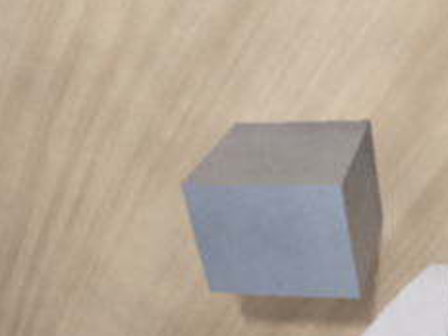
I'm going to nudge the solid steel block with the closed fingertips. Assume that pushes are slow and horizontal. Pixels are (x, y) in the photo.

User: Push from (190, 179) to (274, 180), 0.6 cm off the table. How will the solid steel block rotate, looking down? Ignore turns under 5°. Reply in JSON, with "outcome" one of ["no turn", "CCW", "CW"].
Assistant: {"outcome": "no turn"}
